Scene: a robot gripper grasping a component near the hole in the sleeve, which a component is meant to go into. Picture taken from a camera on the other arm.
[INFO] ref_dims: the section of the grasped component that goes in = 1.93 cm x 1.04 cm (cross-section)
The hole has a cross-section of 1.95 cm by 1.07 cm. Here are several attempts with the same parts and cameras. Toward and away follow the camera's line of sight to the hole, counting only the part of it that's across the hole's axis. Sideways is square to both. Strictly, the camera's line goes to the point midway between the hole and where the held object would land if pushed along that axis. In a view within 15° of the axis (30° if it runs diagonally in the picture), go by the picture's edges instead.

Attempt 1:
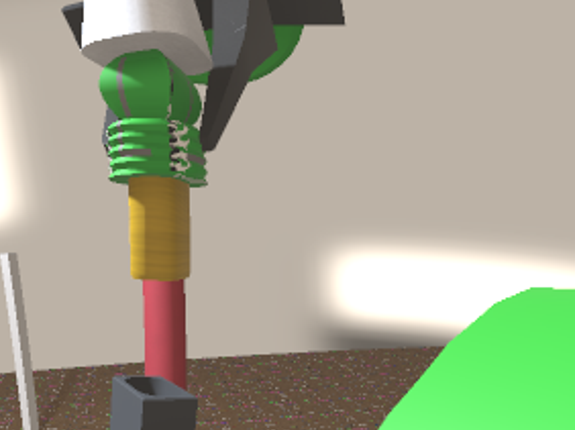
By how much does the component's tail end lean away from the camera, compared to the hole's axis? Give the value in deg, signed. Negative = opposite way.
-3
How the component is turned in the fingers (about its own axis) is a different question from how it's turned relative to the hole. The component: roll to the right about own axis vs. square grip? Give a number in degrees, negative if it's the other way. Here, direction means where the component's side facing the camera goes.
-2
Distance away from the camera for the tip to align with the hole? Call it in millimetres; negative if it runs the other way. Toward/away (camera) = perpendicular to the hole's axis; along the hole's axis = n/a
2.3
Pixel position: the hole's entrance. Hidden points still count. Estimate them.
[152, 385]
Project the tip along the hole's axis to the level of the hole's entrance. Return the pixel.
[156, 388]
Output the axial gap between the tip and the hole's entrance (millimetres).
25.2 mm

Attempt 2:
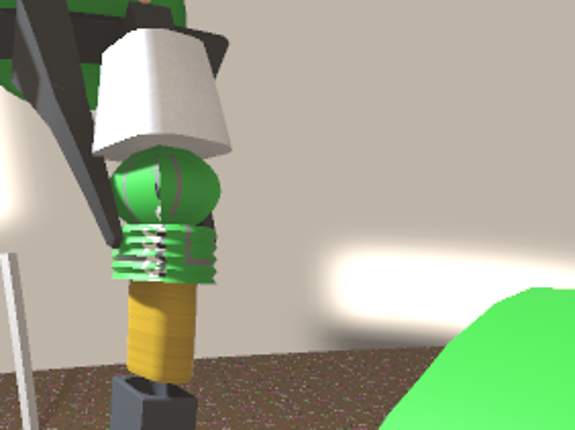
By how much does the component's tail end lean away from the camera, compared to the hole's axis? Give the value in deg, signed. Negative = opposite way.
0
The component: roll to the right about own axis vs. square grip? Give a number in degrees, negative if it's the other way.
10
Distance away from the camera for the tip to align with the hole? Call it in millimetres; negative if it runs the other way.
2.3
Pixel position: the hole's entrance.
[152, 385]
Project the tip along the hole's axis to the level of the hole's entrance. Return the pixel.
[157, 388]
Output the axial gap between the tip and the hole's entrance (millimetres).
3.3 mm

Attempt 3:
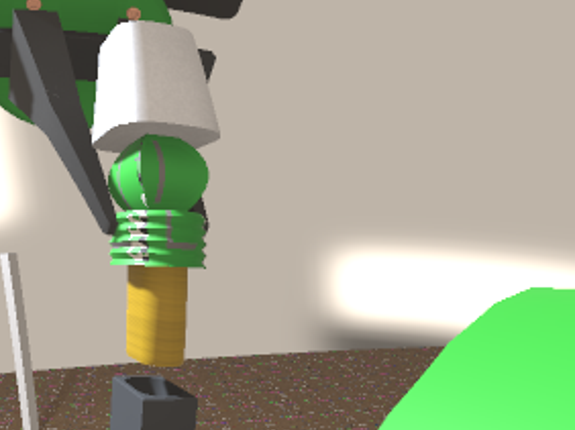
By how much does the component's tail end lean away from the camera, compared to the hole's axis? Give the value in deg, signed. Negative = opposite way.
0
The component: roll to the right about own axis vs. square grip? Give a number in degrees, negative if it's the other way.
0
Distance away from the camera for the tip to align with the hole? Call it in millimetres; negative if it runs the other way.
0.0
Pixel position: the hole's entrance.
[152, 385]
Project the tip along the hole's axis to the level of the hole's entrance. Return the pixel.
[152, 385]
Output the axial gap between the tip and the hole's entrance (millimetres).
6.4 mm

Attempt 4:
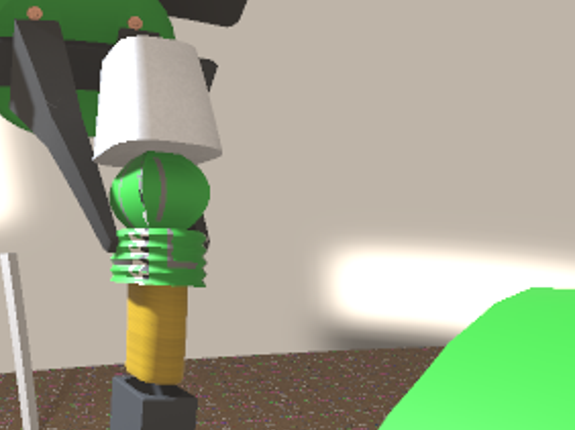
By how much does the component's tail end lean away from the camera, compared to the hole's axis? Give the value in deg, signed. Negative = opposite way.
0
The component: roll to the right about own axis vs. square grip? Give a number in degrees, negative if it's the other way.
0
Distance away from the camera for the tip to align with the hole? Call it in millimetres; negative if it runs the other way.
0.0
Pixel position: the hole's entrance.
[152, 385]
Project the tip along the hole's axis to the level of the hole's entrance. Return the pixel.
[152, 385]
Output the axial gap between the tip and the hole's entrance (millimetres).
2.6 mm

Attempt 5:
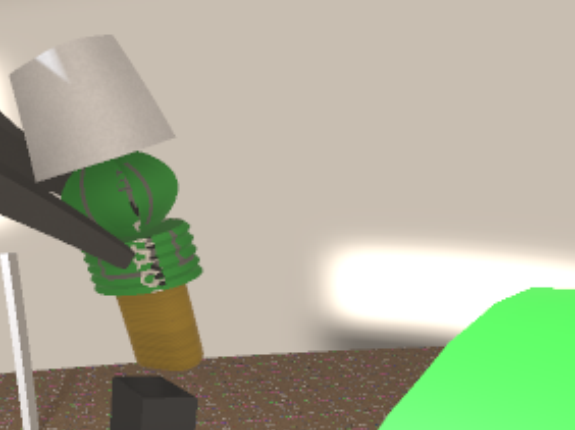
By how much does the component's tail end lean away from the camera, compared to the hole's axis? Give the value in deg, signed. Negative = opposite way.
-16
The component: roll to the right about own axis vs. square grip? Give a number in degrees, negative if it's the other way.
-26
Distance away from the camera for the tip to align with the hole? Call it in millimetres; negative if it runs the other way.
-8.1
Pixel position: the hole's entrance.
[152, 385]
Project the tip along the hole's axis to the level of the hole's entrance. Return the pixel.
[168, 379]
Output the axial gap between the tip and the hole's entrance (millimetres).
5.2 mm

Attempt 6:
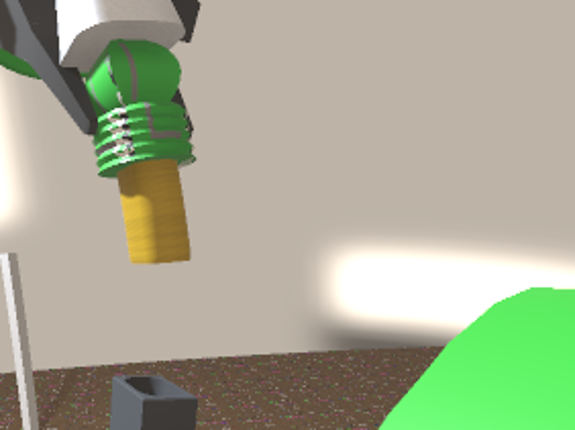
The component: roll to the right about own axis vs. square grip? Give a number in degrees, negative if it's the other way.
0
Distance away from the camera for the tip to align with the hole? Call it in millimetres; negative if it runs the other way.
1.6
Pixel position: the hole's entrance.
[152, 385]
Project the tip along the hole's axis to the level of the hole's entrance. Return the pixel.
[155, 387]
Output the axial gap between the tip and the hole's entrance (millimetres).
28.7 mm

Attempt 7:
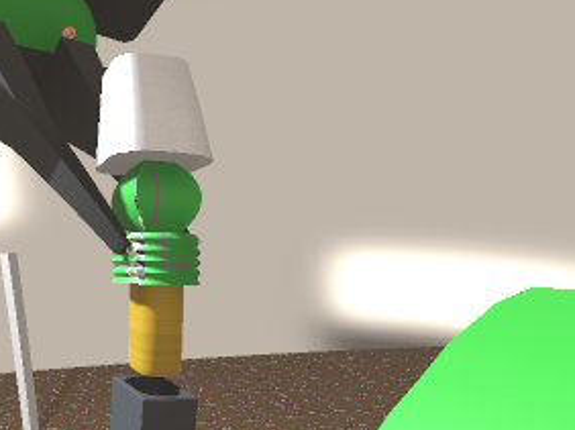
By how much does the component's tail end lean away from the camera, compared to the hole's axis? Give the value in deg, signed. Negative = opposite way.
0
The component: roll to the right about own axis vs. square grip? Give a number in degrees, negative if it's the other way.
-28
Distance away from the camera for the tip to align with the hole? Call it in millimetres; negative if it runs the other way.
-8.3
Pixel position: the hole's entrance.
[152, 385]
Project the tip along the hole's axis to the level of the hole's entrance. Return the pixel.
[153, 378]
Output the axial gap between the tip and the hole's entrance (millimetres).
2.3 mm

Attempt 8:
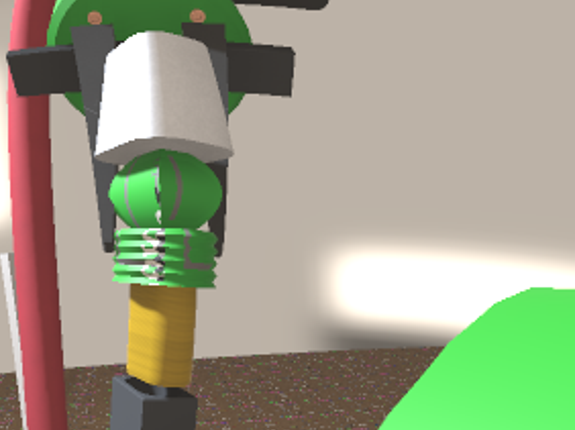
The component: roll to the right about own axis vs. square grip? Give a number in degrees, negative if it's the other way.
31
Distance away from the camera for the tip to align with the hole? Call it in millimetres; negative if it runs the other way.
2.5
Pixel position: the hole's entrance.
[152, 385]
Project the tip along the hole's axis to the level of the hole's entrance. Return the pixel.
[156, 388]
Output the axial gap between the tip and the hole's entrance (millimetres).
2.5 mm
